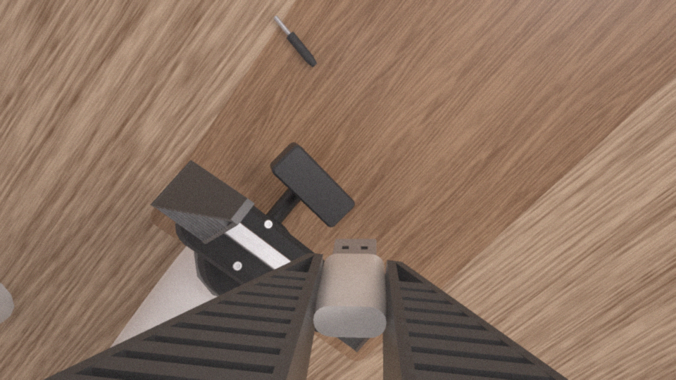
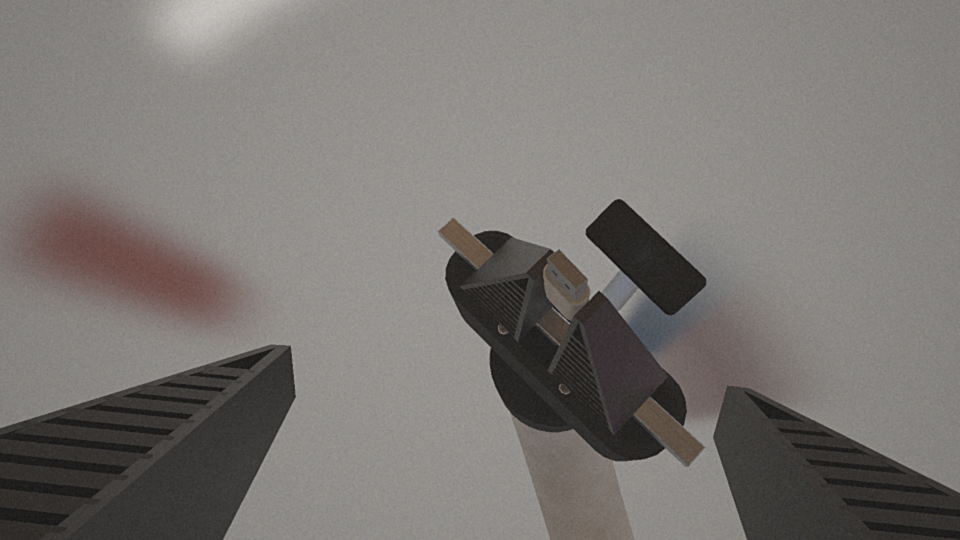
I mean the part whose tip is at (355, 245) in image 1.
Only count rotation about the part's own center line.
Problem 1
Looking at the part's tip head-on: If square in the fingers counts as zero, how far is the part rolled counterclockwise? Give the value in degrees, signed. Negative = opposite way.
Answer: -5
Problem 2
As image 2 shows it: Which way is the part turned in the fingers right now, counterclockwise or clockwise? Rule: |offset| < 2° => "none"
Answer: Clockwise
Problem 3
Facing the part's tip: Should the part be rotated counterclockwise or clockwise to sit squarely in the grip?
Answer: Counterclockwise
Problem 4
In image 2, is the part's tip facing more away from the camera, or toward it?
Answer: Toward
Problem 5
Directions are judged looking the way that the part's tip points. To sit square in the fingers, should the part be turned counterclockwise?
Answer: No
